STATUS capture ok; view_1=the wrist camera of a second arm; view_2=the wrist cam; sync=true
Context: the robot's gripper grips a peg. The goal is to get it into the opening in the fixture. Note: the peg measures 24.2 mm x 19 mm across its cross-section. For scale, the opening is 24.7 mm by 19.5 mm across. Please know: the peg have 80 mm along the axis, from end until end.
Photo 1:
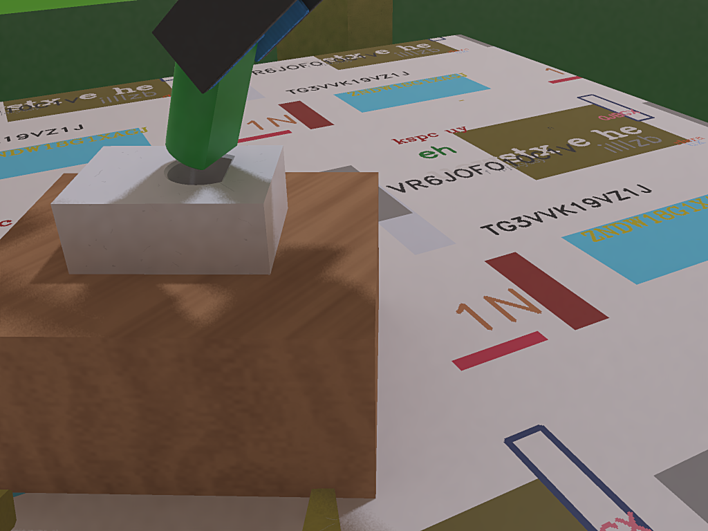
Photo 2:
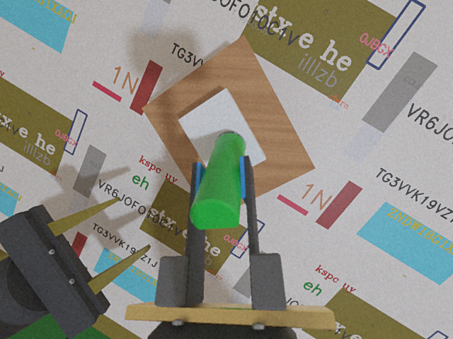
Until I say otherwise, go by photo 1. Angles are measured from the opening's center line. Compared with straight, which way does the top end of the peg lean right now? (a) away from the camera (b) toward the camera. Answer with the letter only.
b

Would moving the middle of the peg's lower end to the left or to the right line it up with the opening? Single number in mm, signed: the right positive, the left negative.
-0.1

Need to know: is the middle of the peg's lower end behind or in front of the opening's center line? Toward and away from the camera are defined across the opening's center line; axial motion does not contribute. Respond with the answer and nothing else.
behind

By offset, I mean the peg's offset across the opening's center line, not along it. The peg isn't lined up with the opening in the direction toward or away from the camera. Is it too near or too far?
Too far

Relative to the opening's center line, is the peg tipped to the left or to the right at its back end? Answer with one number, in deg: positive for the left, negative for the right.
-14

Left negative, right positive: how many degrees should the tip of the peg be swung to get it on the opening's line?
14°

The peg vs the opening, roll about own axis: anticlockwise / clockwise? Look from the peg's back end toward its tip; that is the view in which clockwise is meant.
clockwise

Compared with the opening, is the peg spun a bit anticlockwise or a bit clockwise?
clockwise
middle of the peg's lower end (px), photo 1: (202,151)
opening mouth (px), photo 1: (204,168)
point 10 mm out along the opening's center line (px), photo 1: (201,139)
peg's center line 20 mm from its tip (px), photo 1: (211,97)
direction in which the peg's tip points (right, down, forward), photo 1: [-0.27, 0.73, 0.63]
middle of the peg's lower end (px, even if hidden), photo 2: (230,146)
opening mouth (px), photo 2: (230,146)
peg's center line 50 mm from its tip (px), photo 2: (222,183)
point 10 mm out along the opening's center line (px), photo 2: (228,148)
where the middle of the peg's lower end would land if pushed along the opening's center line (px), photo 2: (231,145)
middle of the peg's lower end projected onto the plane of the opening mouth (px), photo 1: (205,166)

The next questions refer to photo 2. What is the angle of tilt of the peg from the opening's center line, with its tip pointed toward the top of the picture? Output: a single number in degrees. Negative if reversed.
+19
